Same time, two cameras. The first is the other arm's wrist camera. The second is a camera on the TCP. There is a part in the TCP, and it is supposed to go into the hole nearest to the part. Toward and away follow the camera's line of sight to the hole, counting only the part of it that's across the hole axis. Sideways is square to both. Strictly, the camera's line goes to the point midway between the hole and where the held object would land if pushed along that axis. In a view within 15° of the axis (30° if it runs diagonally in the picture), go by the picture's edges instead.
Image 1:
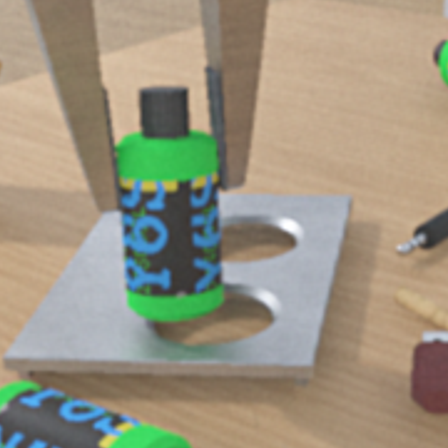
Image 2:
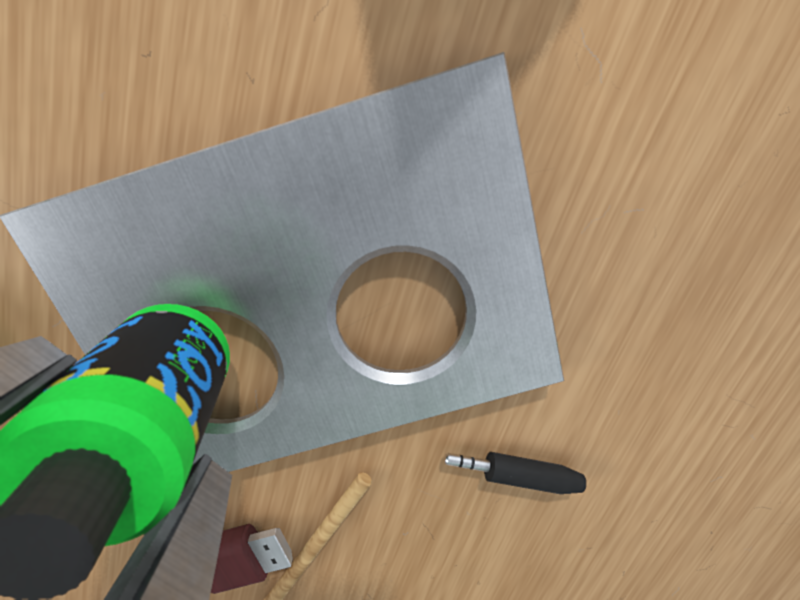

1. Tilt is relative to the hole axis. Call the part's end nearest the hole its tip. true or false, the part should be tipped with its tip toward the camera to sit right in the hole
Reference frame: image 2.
true

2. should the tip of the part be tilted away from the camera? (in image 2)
no

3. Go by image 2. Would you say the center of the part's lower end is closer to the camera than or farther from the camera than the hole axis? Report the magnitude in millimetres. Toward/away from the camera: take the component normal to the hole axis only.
Closer, 1.7 mm

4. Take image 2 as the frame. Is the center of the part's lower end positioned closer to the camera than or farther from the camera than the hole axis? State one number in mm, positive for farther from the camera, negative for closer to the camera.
-1.7

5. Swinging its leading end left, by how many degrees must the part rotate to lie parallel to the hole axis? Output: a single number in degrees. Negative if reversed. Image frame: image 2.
-5
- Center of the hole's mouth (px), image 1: [213, 312]
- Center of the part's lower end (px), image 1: [175, 308]
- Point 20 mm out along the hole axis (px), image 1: [207, 245]
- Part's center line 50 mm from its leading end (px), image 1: [165, 124]
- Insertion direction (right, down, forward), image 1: [0.04, 0.89, 0.46]
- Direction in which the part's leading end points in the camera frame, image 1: [0.02, 0.95, 0.32]
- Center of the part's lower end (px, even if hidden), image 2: [175, 352]
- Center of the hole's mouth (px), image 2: [210, 373]
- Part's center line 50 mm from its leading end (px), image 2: [71, 502]
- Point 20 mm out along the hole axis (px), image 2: [177, 420]
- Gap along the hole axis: 3.1 mm
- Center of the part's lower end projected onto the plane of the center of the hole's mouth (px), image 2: [180, 346]
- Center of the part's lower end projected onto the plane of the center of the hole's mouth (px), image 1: [176, 318]
